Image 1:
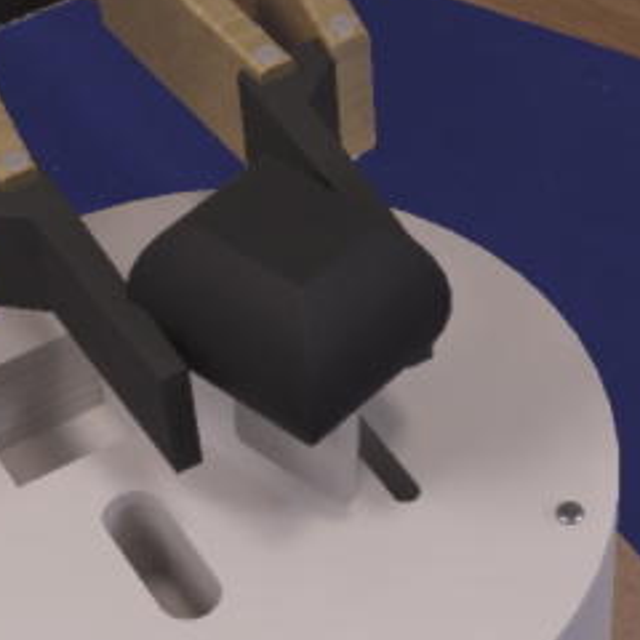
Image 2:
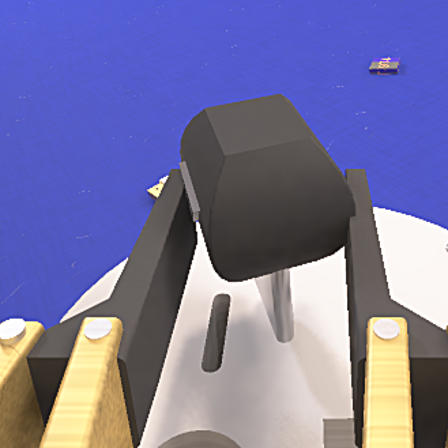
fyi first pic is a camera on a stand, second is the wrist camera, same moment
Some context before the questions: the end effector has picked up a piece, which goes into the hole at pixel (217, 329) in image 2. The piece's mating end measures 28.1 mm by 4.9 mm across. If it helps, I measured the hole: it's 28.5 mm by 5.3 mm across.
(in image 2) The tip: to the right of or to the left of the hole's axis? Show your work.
Tip at (273, 306), hole at (217, 329)
Gap along the axis ≈ 7.3 mm
Pushed straight in, it lands at (274, 326)
Its miss has a component of 57.5 px to the right
Scale that way ≈ 3.61 px/mm
Offset = 57.5 / 3.61 = 15.9 mm
Final answer: Right
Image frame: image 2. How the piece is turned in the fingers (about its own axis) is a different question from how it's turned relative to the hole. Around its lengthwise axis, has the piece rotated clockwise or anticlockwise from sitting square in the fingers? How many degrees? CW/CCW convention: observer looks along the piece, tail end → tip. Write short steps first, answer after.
Across its tip, its midline runs from (265, 309) to (281, 304)
Square in the fingers, that would run from (265, 306) to (281, 306)
So it's rolled about 20° anticlockwise
Final answer: Anticlockwise, 20 deg
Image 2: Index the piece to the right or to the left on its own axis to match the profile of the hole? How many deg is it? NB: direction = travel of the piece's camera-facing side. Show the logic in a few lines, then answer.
Across its tip, its midline runs from (265, 309) to (281, 304)
Matched to the hole, that would run from (265, 307) to (281, 306)
So it's rolled about 18° to the right
Final answer: Left, 18 deg
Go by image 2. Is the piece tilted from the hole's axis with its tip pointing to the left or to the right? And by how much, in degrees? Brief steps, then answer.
Tip at (273, 306)
50 mm back along its center line: (258, 151)
If it were straight, that would be at (266, 150)
The difference has a component of 8.7 px to the left
At about 4.13 px/mm, that's 8.7 / 4.13 = 2.1 mm
Its tail end leans asin(2.1 / 50) = 2° that way, so its tip points to the right
Final answer: Right, 2 deg
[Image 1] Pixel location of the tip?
(296, 464)
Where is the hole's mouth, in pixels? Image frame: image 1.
(373, 450)
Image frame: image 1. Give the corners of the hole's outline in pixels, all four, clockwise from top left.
(322, 409), (346, 397), (425, 494), (400, 506)
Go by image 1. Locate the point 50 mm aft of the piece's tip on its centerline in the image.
(286, 256)
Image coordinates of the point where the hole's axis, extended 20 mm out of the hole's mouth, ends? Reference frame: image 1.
(367, 375)
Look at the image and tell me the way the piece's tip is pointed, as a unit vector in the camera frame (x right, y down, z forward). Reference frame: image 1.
[0.05, 0.61, 0.79]
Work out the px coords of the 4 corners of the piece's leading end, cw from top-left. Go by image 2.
(253, 278), (269, 273), (295, 338), (278, 344)
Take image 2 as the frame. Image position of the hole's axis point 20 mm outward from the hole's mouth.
(211, 274)
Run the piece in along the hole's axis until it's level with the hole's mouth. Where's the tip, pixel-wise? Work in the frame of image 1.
(299, 491)
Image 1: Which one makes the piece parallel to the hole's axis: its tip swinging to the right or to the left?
Right
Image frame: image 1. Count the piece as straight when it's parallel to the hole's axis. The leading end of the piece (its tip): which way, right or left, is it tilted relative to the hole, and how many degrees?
Left, 2°
